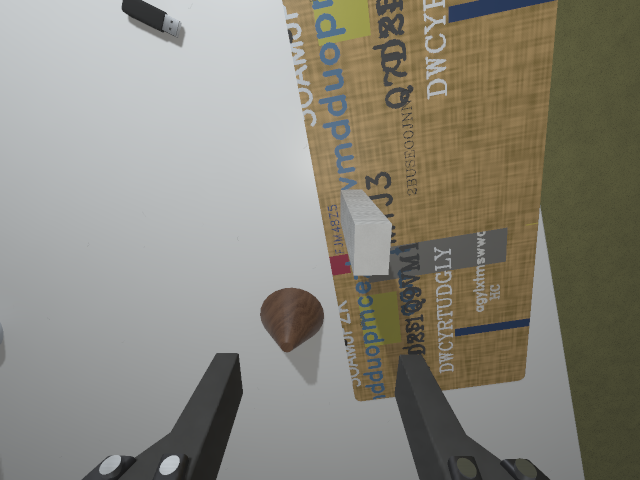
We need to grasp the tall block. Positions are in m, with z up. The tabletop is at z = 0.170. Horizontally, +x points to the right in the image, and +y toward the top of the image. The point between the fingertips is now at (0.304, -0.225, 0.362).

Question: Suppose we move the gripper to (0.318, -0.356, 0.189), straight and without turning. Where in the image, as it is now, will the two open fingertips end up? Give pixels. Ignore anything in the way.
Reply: (304, 344) and (360, 345)

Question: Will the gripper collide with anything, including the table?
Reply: Yes
